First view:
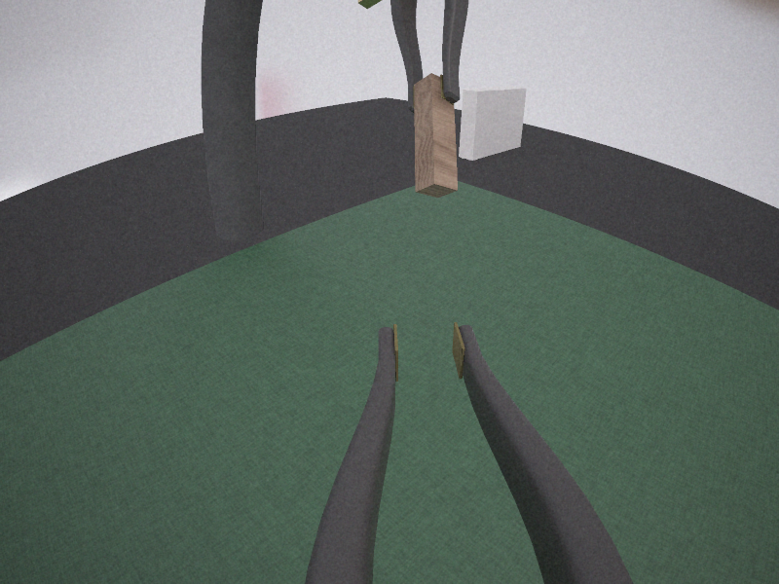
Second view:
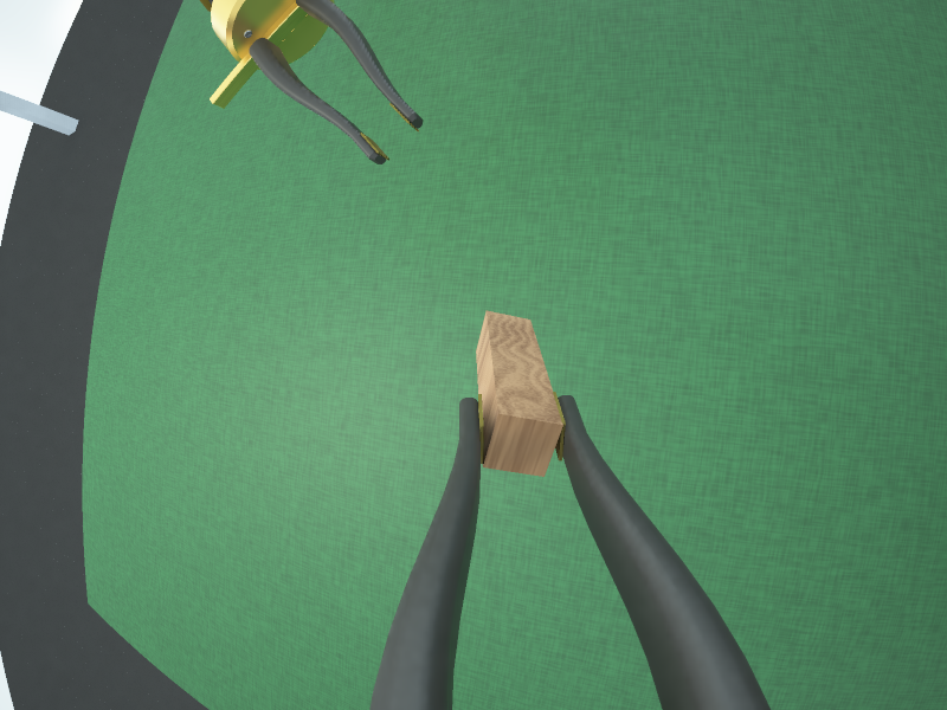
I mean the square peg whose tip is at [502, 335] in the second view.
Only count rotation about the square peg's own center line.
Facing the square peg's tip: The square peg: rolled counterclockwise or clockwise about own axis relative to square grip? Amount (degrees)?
13° counterclockwise
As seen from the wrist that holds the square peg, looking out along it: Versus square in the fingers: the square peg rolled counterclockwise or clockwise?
clockwise
